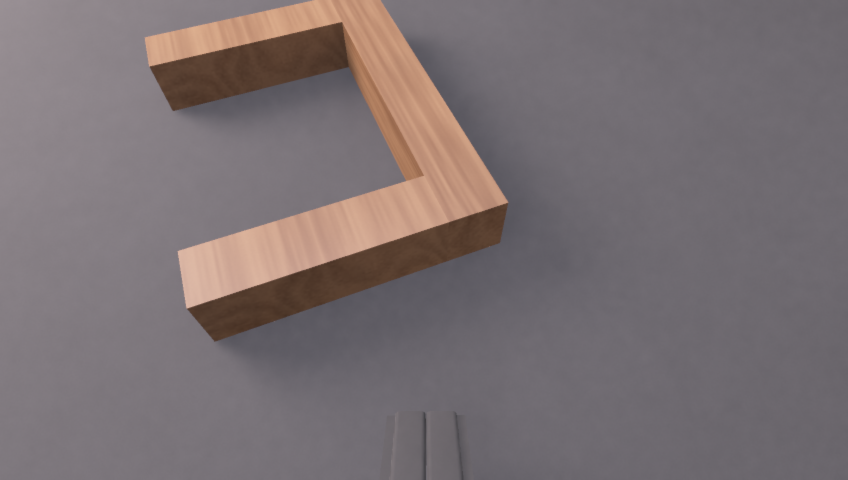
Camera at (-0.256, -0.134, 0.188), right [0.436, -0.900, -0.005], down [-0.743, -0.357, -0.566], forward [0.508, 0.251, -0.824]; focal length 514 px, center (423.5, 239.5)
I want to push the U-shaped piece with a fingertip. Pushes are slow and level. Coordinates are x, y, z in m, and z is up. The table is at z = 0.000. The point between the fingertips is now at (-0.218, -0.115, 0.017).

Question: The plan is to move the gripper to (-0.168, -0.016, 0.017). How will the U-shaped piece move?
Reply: It slides, and turns clockwise by about 15° (seen from above).

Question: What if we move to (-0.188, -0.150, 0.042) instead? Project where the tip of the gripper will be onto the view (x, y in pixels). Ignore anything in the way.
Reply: (576, 369)

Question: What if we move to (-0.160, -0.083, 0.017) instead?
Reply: (414, 259)
